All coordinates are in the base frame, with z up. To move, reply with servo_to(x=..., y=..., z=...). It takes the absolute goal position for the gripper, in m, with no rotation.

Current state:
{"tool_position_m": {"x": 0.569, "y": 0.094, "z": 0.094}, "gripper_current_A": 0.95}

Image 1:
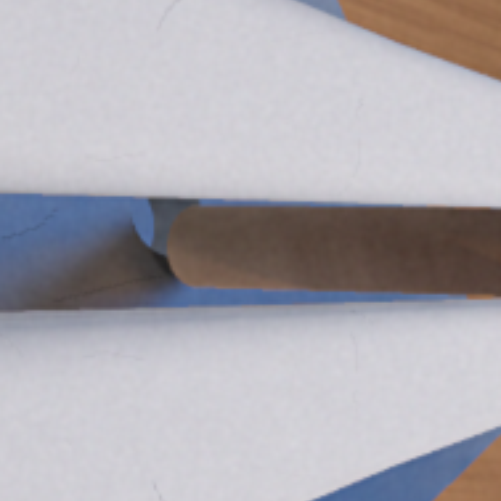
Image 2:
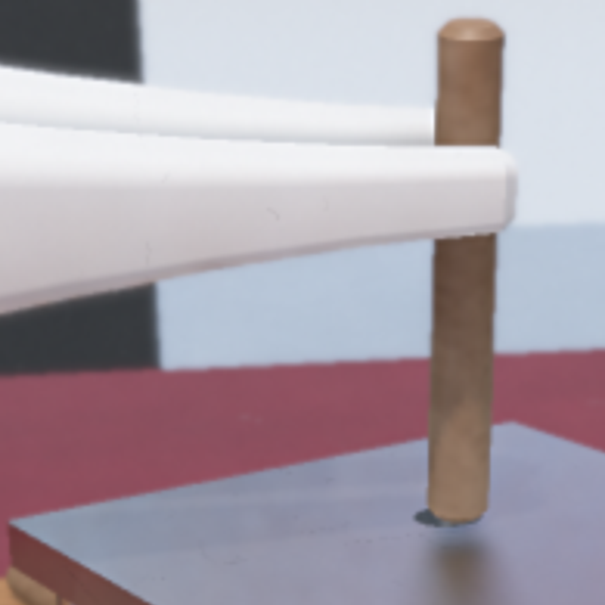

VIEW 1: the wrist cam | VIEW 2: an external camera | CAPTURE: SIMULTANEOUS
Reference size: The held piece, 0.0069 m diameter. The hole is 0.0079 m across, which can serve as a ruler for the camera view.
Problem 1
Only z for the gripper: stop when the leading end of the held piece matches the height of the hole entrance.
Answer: servo_to(x=0.569, y=0.094, z=0.093)
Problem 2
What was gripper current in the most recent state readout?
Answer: 0.95 A
